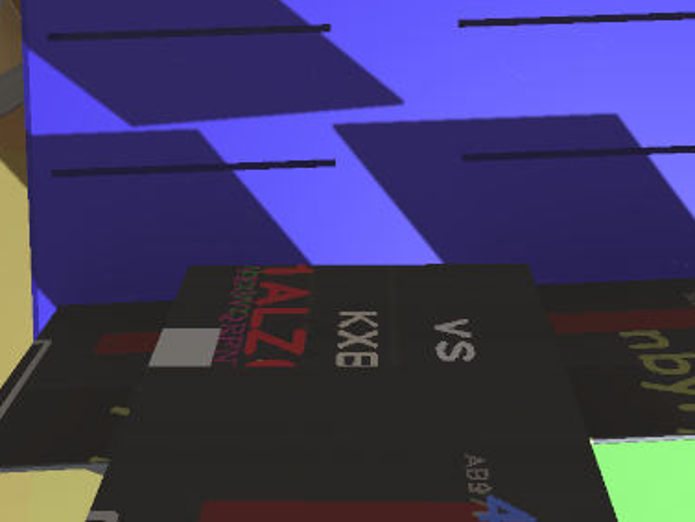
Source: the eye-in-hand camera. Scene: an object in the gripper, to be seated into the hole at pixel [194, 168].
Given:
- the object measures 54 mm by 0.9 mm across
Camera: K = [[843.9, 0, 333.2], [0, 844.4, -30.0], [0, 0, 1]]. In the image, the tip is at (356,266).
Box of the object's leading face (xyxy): [197, 263, 519, 270]
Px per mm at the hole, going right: 5.2
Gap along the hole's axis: 29.7 mm
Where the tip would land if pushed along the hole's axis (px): (348,210)

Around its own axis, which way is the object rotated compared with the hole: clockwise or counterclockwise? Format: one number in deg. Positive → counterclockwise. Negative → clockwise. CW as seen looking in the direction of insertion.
0

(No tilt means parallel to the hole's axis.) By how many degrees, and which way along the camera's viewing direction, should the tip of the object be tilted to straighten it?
10° away from the camera

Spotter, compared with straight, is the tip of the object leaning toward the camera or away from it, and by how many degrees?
Toward the camera, 10°

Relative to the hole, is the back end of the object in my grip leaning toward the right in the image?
No

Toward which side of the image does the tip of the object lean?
Right

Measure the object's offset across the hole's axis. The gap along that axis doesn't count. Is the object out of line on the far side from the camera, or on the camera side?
On the far side from the camera, 3.6 mm.

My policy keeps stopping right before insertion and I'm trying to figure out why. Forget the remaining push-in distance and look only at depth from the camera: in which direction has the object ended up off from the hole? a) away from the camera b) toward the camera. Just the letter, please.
a
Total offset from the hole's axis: 31.0 mm
